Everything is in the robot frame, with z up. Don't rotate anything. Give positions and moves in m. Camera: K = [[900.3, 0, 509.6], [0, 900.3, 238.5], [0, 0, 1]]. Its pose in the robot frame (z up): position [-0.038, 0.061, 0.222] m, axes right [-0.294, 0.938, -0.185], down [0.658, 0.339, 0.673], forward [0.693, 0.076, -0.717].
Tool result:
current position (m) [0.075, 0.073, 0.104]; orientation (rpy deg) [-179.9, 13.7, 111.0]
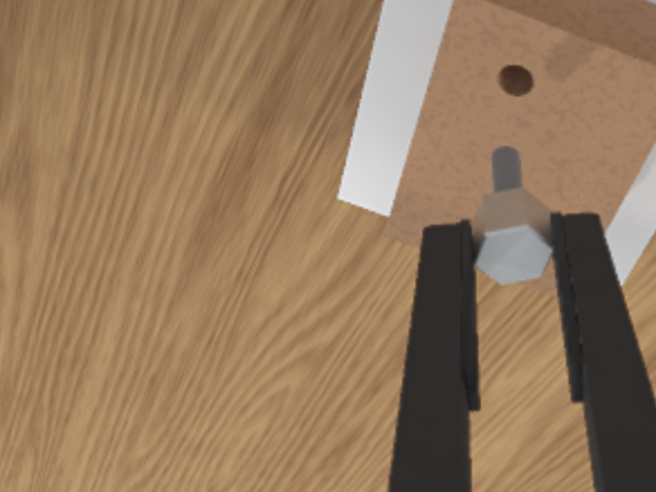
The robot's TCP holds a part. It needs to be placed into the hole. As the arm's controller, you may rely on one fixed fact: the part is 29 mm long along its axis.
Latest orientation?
[-179.9, 13.7, 111.0]

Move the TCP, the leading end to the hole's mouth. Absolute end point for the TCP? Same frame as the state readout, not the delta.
[0.065, 0.070, 0.092]

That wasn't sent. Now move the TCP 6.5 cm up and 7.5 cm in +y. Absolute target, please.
[0.075, 0.148, 0.169]
